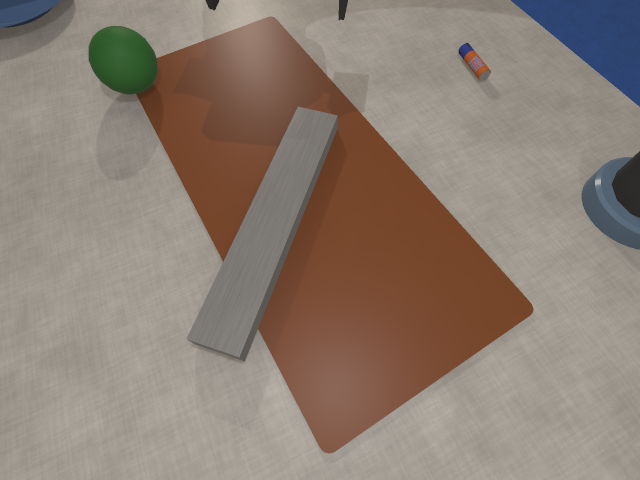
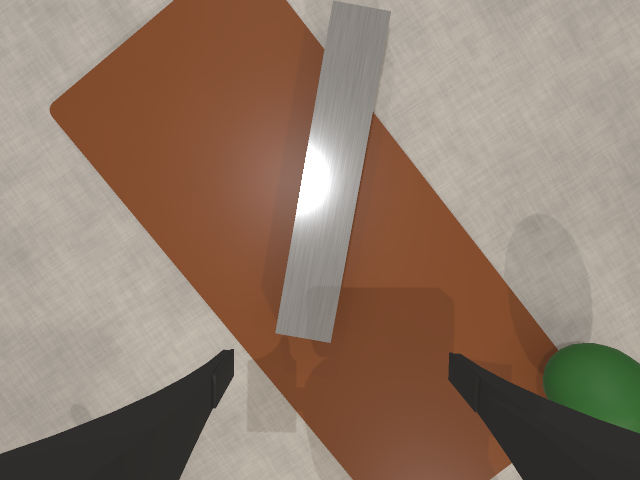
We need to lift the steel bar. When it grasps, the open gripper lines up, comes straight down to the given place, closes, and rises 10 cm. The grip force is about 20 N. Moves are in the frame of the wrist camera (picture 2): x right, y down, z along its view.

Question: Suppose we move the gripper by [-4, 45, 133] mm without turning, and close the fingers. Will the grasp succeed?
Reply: No.
